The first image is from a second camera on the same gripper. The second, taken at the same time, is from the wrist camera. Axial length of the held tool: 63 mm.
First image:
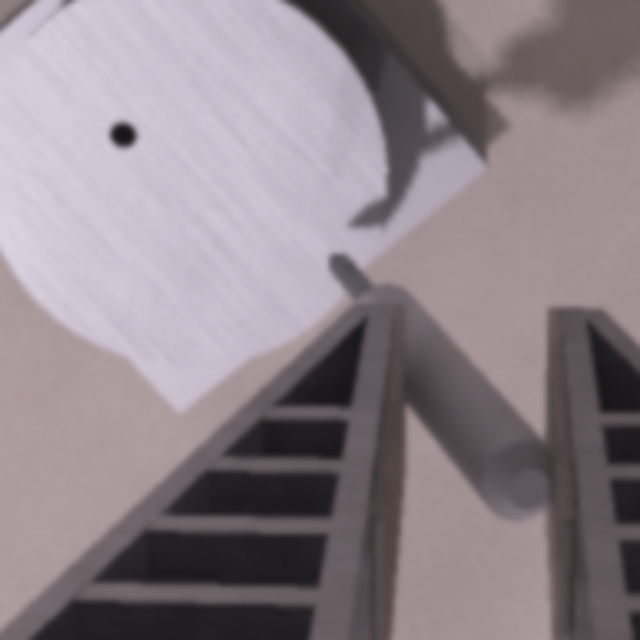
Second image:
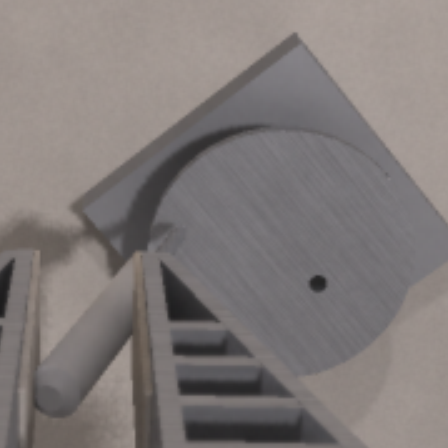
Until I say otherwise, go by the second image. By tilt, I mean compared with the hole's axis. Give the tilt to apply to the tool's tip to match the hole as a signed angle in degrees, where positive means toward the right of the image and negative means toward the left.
-17°
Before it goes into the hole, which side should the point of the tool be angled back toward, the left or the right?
It should be angled back toward the left.
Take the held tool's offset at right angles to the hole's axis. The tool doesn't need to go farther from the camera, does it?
Yes, it does.
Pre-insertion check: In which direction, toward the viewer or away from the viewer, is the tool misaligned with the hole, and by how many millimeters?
Toward the viewer, 16.2 mm
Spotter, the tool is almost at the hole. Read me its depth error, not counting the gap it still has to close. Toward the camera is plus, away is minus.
+16.2 mm
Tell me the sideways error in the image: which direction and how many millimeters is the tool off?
Left, 18.7 mm
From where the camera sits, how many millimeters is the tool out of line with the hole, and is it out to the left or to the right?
18.7 mm, to the left
